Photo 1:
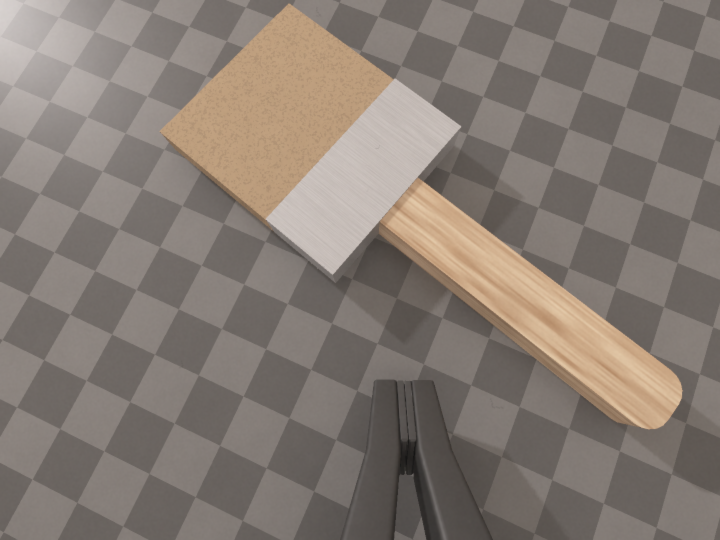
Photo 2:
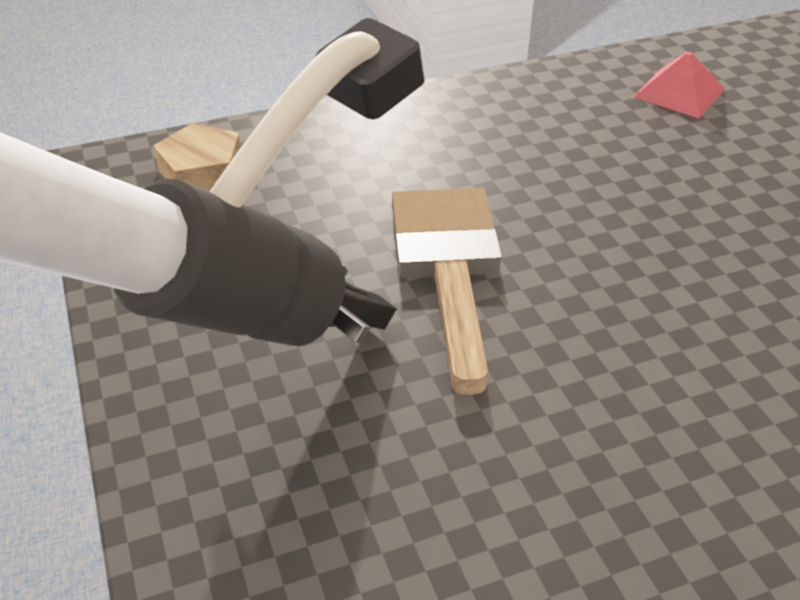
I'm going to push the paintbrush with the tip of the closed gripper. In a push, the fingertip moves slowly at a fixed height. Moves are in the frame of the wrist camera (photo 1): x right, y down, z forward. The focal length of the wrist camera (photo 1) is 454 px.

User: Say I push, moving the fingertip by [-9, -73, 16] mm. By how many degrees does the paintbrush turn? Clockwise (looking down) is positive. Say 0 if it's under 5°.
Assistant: 0

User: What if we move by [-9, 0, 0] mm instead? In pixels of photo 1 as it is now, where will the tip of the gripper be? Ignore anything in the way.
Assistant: [369, 397]

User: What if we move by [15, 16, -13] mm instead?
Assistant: [467, 475]
